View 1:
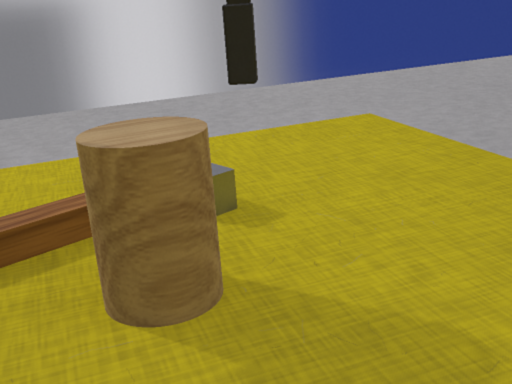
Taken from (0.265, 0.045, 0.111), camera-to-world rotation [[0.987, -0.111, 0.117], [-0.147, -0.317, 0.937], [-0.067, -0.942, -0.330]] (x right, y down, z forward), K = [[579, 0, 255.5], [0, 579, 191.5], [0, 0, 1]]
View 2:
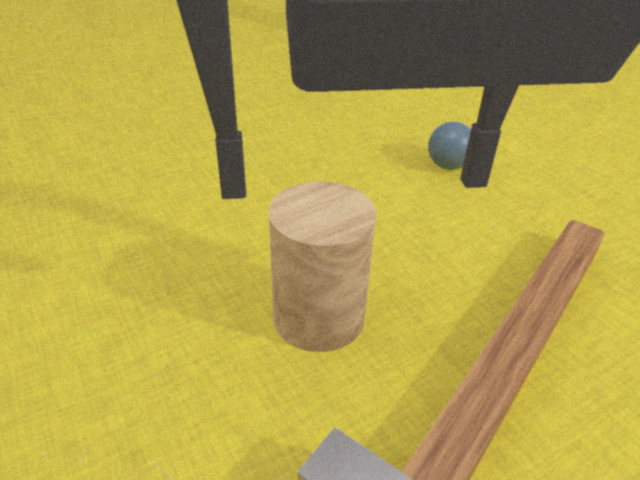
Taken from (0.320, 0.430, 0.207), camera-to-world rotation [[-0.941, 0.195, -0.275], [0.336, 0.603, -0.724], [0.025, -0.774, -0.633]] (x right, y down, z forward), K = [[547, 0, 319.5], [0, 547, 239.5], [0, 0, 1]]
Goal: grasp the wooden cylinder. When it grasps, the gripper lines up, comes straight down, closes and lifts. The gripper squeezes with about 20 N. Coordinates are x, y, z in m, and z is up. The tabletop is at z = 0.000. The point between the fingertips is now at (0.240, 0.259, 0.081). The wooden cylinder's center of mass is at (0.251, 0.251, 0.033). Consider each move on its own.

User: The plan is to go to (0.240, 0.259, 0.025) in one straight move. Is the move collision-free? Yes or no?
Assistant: Yes

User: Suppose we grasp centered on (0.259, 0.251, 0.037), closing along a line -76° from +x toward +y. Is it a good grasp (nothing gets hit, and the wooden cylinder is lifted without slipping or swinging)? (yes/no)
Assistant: yes

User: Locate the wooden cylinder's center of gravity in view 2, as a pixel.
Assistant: (320, 267)

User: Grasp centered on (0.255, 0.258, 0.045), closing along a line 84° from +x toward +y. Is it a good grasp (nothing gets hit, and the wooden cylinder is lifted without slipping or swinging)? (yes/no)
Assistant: yes

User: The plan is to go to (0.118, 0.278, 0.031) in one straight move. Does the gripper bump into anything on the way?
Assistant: Yes.

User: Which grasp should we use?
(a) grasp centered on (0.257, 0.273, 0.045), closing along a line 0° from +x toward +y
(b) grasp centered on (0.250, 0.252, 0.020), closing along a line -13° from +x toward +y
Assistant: (b)

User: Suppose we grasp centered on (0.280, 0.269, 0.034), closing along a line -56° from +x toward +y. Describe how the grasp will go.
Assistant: The fingers miss it, and close on air.

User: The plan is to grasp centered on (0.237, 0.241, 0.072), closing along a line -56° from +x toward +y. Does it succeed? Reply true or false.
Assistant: false

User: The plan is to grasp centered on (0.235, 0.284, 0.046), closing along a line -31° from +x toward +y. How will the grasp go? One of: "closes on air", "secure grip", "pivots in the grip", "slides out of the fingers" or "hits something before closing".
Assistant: hits something before closing

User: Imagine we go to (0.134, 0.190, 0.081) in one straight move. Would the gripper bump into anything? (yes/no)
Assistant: no

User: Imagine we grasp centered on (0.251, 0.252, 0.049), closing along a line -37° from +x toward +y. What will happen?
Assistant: It's held firmly, and lifts cleanly.

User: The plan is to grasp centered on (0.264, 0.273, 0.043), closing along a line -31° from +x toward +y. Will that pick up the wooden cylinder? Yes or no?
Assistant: No
